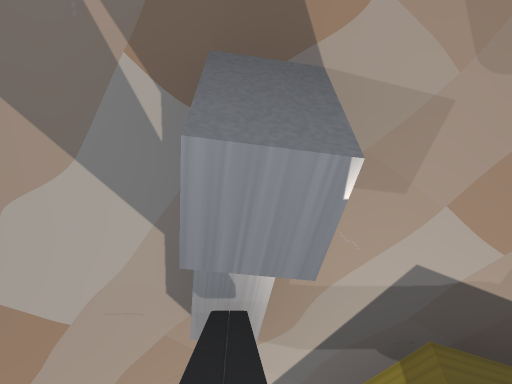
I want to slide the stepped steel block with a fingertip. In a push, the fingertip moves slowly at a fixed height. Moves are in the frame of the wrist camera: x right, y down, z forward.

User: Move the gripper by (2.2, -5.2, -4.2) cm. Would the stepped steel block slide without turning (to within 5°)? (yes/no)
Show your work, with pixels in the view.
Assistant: The push goes from (229, 315) to (309, 158).
In the view, it goes mostly up.
The center of mass is at (246, 216).
The push's line passes right of the center of mass.
Pushing up, right of the center of mass, turns it counterclockwise.
Answer: no
